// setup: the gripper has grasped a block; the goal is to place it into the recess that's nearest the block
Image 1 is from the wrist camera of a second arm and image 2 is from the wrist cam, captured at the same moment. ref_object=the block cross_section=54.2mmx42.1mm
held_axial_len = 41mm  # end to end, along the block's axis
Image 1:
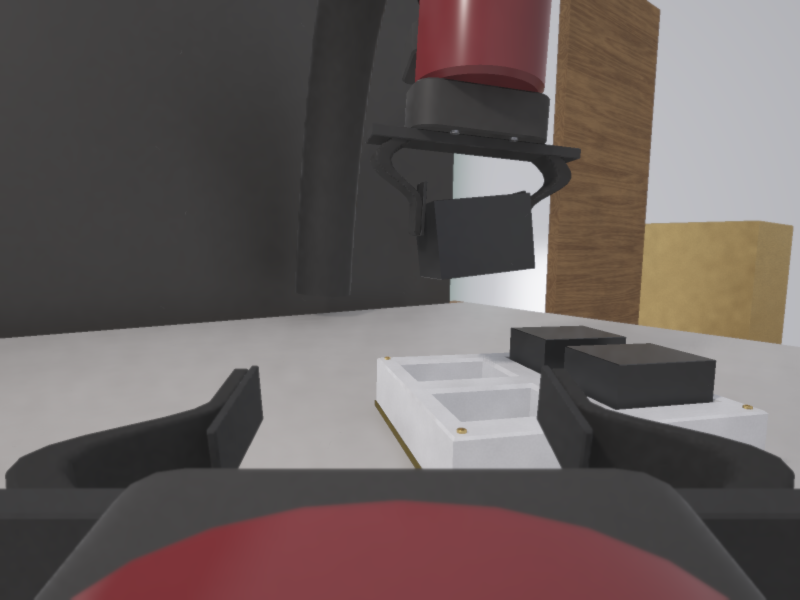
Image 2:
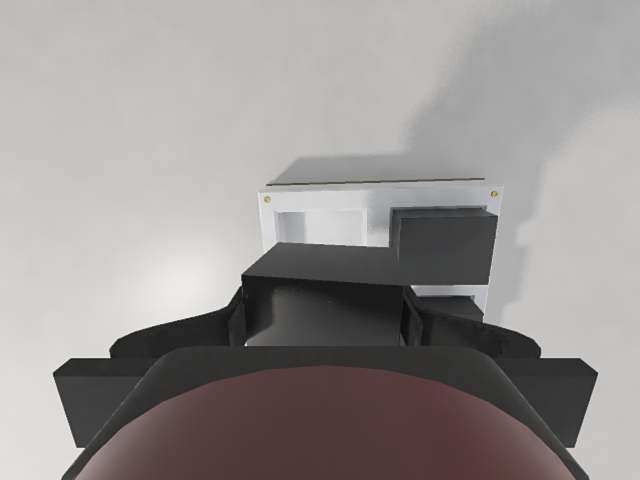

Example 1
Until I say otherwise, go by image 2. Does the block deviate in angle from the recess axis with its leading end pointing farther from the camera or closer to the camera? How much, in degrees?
Farther, 1 degree

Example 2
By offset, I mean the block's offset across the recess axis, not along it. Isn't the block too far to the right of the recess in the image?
Yes

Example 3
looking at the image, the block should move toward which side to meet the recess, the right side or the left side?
the left side

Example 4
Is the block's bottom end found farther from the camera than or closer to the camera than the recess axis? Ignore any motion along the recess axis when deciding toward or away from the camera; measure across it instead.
Farther

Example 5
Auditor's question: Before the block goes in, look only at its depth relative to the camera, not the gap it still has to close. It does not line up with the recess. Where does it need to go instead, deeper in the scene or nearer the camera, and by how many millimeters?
Nearer the camera, 1.9 mm

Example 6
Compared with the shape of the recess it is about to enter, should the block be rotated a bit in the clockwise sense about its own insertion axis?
No

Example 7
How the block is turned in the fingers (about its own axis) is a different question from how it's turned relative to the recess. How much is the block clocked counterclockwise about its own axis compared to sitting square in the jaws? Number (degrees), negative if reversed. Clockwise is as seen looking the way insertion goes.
0

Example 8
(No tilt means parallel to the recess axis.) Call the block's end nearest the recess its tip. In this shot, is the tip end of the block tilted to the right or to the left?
It's tilted to the right.

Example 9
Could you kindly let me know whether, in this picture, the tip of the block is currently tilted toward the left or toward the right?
The tip is tilted toward the right.
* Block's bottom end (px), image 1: (475,272)
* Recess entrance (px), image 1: (454,368)
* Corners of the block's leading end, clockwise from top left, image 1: (420,276), (502,267), (535,268), (441,280)
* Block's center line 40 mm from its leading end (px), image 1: (469,202)
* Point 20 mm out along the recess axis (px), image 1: (455,334)
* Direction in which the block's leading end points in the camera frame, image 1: [0.10, 0.99, 0.11]
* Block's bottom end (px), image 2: (334,286)
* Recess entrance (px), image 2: (321,244)
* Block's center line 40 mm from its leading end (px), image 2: (319,334)
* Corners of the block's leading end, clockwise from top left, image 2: (278,241), (395,247), (390,330), (282,320)
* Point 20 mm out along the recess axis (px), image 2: (319,254)
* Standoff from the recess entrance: 56.6 mm
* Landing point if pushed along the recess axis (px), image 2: (336,248)
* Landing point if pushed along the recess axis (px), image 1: (471,368)

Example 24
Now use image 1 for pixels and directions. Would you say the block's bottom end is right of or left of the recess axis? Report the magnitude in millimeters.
Right, 10.1 mm

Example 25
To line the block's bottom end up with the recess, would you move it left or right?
Left
